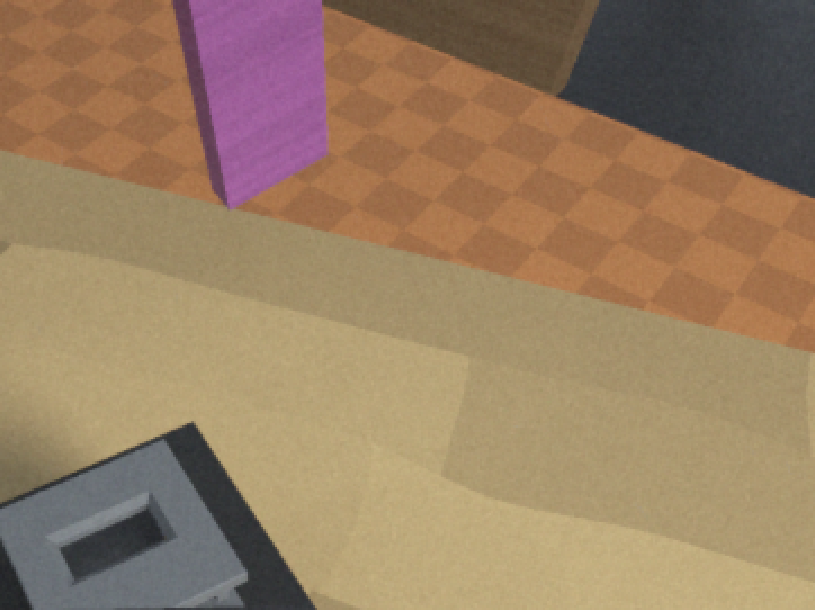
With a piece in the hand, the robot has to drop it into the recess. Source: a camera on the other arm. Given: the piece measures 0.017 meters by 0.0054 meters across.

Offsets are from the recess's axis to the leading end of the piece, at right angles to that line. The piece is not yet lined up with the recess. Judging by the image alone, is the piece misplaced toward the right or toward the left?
Toward the right
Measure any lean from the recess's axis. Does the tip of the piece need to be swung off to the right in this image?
No.
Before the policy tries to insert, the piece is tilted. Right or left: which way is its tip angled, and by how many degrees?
Right, 10 degrees
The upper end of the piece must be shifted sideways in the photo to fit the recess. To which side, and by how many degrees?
Right, 10°
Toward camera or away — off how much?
22 mm away from the camera.
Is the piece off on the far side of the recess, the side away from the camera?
Yes
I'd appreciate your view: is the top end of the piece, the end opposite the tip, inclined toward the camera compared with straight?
Yes
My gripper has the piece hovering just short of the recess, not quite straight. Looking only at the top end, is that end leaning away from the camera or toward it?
Toward the camera.
